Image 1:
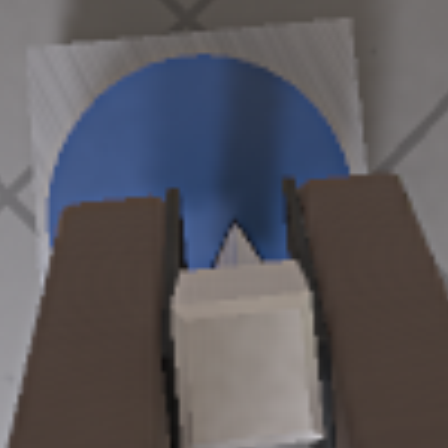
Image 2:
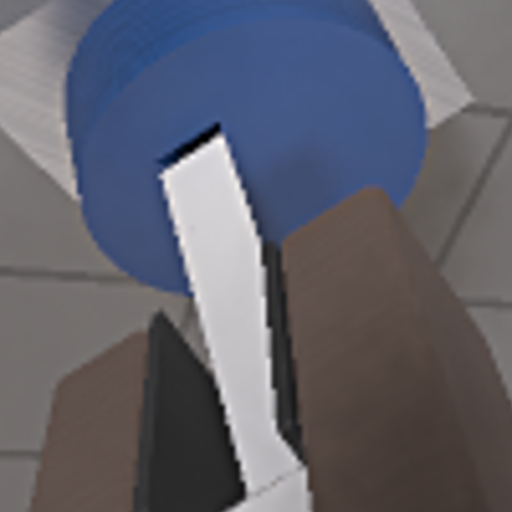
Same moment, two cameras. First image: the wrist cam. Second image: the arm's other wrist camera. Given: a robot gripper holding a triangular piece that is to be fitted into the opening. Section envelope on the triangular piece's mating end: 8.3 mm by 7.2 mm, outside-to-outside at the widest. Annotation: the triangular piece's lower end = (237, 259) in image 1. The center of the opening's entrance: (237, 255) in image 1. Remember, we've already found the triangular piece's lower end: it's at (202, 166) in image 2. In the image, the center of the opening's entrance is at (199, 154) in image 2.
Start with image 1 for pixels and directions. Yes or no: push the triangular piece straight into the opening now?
Yes. It's lined up and straight, so slide it straight in.
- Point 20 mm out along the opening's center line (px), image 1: (239, 279)
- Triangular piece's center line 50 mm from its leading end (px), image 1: (244, 338)
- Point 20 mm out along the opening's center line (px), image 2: (239, 280)
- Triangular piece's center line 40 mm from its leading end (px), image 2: (296, 462)
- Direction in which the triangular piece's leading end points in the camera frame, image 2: [-0.27, -0.51, 0.82]
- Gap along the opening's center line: 0.002 m
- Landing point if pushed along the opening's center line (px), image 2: (199, 153)
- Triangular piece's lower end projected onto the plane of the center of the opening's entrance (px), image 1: (237, 256)
